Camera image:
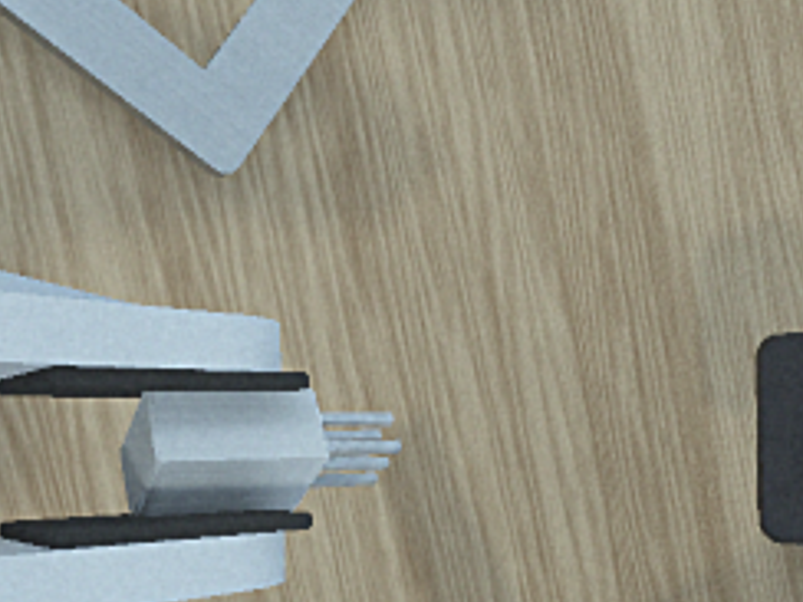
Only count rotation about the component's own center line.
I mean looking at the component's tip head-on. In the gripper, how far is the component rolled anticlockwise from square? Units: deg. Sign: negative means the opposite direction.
-31
